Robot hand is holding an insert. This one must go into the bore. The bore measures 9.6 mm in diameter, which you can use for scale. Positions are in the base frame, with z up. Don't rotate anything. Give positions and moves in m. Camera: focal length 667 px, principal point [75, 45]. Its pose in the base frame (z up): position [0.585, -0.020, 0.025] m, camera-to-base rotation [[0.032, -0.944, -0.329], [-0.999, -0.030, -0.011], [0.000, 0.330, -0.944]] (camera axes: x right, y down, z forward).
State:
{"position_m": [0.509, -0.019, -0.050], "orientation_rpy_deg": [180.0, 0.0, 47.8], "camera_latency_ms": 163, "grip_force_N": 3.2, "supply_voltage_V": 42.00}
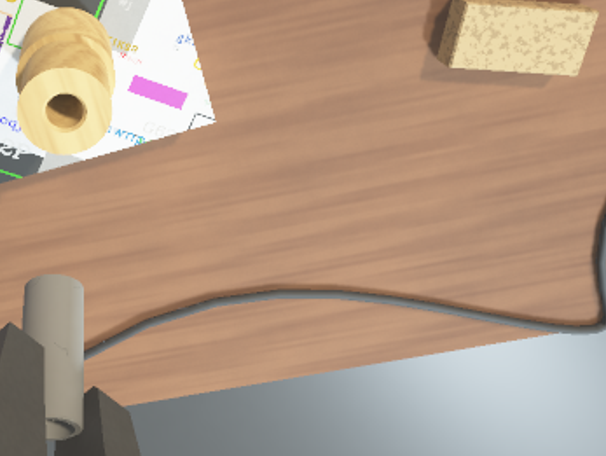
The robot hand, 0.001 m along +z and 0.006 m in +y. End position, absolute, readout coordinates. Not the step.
[0.509, -0.013, -0.049]
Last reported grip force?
3.2 N
